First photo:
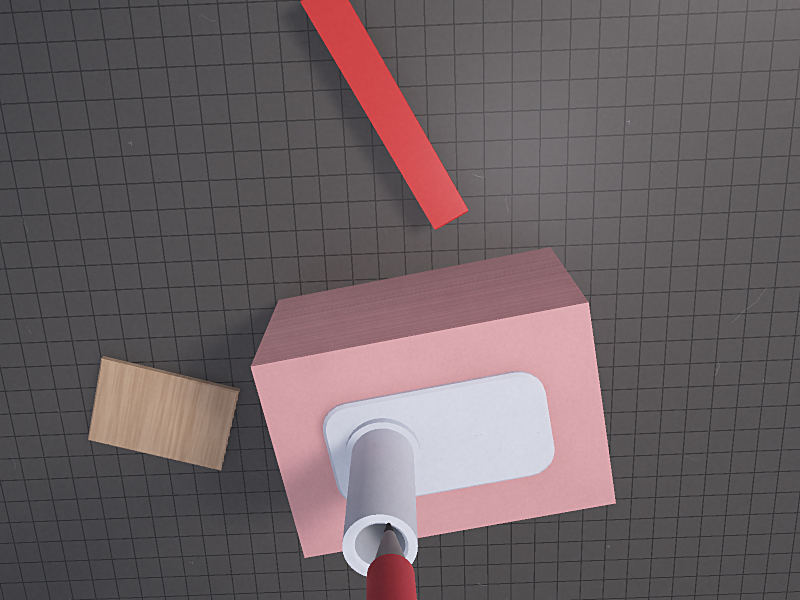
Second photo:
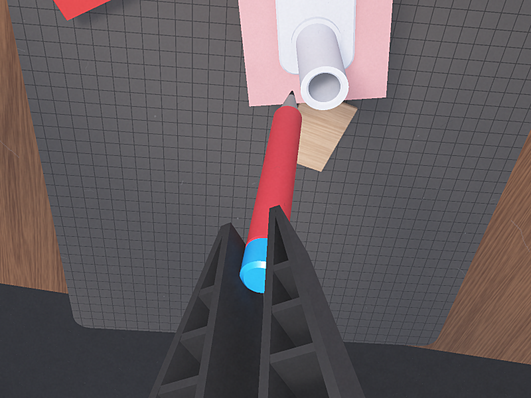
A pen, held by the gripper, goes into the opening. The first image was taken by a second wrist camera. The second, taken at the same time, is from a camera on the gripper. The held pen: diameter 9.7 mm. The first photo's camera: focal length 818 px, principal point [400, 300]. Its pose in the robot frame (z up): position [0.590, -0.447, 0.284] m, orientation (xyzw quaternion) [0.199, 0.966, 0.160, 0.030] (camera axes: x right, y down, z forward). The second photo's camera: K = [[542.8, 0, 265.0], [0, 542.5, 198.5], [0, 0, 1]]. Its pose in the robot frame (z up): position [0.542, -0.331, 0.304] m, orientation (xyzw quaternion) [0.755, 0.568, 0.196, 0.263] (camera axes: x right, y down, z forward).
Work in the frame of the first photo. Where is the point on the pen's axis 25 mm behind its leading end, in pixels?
[391, 584]
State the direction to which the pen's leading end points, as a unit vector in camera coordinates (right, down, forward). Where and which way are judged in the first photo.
[-0.03, -0.21, 0.98]
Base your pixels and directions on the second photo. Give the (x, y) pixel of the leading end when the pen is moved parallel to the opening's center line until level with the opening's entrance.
[291, 79]
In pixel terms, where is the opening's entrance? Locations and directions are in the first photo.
[380, 547]
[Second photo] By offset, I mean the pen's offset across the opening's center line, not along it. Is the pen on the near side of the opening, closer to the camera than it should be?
Yes
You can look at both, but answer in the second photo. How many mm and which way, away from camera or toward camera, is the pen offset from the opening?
6.0 mm toward the camera.
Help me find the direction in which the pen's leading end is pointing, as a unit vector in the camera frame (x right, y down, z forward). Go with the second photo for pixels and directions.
[0.11, -0.58, 0.80]
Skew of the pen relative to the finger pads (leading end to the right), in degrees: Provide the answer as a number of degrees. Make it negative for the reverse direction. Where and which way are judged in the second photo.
5
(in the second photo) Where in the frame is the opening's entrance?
[324, 88]
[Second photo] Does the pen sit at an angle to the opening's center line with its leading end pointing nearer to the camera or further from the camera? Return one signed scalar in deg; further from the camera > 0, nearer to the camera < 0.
3
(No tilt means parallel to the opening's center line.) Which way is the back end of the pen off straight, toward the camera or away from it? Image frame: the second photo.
Toward the camera, by 3°.
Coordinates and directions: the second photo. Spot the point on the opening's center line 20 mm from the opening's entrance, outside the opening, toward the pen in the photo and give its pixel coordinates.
[329, 114]
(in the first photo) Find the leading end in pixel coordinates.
[388, 524]
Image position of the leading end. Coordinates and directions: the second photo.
[292, 91]
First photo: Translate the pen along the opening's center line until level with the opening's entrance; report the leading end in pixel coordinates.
[389, 499]
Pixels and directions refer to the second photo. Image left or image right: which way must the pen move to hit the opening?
Image right
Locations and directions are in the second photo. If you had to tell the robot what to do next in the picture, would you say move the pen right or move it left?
I'd say move it right.
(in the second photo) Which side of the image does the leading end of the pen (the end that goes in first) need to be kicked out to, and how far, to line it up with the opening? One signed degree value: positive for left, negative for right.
6°
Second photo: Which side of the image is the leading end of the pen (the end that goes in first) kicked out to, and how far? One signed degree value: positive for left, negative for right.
-6°
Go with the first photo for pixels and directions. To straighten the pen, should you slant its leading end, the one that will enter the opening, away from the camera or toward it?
toward
